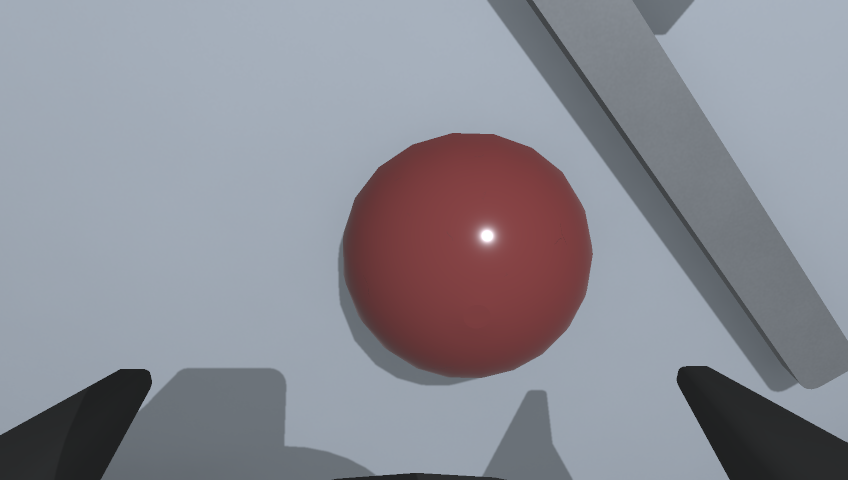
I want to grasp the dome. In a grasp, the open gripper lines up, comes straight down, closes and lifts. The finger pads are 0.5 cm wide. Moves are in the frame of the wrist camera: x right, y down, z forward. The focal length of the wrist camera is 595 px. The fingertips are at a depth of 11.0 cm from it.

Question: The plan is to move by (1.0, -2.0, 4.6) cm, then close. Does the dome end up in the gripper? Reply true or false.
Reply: true

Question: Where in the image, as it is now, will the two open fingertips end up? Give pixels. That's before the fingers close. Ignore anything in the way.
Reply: (271, 259) and (642, 258)

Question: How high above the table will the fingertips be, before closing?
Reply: 0.4 cm

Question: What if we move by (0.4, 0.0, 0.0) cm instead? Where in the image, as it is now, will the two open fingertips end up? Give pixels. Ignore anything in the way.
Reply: (173, 377) and (699, 375)
